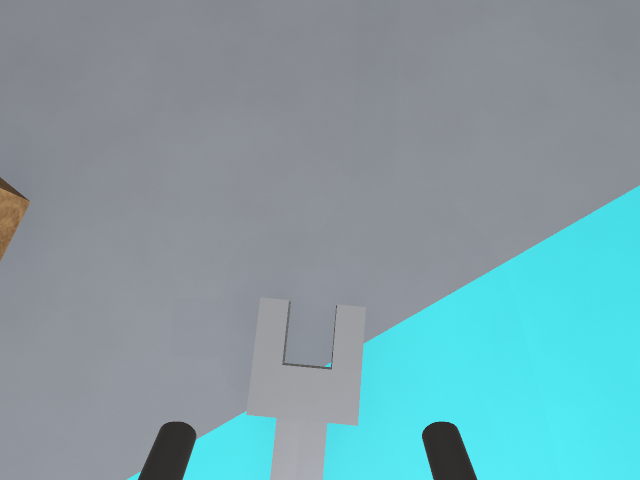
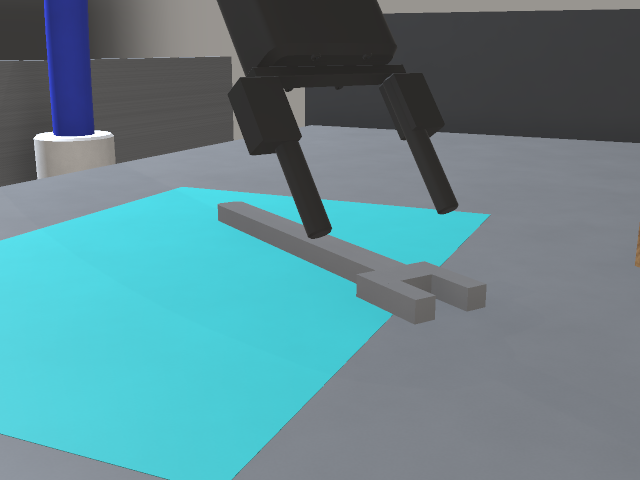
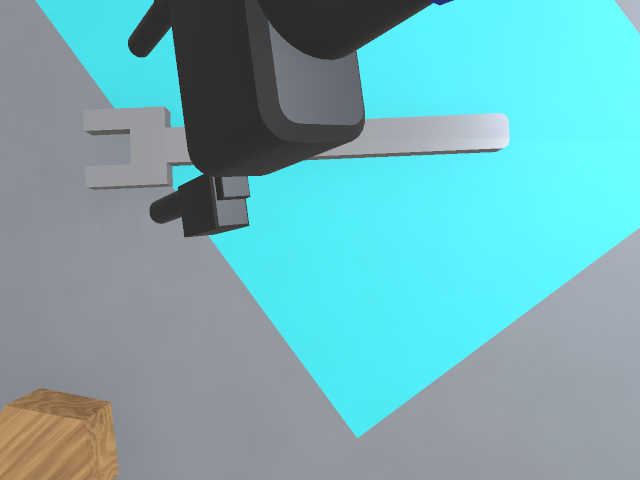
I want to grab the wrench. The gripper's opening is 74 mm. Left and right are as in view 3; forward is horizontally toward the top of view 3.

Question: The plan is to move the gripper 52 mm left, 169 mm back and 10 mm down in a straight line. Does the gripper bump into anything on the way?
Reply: Yes.
